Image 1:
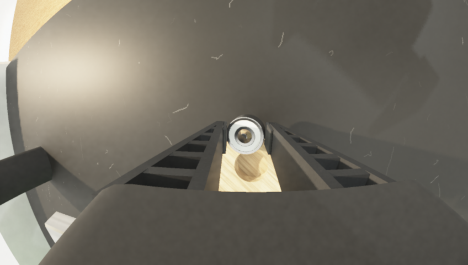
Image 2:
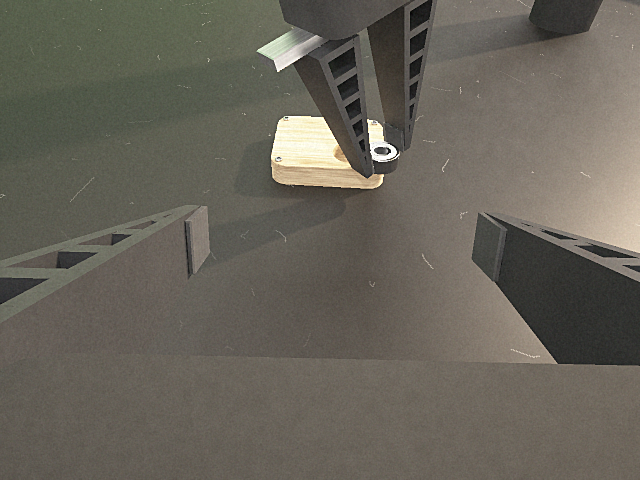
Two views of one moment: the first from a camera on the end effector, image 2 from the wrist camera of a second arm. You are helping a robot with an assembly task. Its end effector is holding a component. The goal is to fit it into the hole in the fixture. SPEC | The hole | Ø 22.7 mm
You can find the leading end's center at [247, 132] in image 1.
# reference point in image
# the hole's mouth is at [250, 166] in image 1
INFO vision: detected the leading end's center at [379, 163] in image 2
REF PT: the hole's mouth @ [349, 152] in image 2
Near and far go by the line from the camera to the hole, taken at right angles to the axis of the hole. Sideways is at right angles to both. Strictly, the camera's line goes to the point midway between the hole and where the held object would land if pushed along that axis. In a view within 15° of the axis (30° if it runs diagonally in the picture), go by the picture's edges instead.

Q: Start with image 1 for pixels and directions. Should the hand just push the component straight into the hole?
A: No. Swing the component's back end 4° toward the camera, pivoting on its leading end. Shift the component 13.1 mm right and 20.9 mm away from the camera. Then guide it straight in.

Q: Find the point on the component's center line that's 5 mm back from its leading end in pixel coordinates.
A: [246, 134]

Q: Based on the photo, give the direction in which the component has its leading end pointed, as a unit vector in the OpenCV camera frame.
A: [0.25, -0.27, 0.93]

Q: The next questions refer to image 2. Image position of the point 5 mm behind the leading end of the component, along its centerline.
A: [380, 156]

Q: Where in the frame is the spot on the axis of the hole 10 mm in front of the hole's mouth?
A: [351, 139]

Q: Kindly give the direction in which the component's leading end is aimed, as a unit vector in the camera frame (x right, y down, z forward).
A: [0.01, 0.73, 0.69]

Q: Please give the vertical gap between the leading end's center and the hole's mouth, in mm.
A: 5.1 mm

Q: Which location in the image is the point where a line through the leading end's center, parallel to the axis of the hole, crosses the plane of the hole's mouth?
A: [378, 170]

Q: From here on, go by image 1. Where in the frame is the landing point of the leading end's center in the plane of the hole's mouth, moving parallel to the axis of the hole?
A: [249, 130]

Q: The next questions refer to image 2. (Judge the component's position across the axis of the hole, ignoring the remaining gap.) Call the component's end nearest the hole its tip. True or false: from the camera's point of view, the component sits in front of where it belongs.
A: True

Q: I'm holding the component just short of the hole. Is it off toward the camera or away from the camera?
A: It's off toward the camera.
